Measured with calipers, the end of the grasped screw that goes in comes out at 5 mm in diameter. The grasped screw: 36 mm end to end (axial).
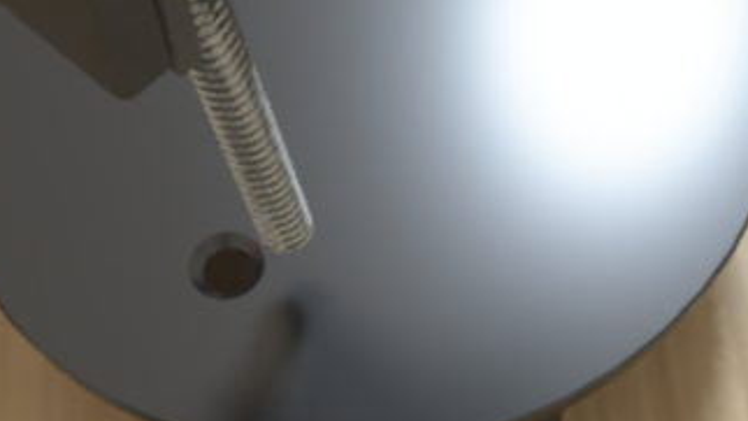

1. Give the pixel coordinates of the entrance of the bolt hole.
(226,265)
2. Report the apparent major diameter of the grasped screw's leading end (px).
52 px
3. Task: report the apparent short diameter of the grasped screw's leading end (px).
41 px
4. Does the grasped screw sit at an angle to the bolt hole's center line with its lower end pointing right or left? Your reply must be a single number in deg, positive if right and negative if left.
3.8
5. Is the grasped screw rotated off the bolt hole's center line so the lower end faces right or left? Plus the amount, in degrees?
right, 3.8°
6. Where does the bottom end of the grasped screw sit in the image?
(288,233)
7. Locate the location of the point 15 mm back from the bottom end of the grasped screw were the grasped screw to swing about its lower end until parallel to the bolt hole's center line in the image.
(261,136)
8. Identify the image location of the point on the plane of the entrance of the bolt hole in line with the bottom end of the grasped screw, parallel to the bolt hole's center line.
(298,269)
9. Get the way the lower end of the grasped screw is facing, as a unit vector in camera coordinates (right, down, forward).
[0.14, 0.45, 0.88]
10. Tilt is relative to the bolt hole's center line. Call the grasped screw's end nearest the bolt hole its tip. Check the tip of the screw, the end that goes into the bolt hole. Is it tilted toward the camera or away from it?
Toward the camera
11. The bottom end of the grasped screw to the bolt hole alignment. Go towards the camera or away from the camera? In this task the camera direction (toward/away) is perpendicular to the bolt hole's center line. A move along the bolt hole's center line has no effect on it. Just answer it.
away
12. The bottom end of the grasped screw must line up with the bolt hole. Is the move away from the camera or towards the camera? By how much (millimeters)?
away, 2.8 mm
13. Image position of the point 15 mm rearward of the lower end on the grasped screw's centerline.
(243,122)
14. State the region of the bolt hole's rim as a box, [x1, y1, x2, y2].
[199, 242, 253, 289]
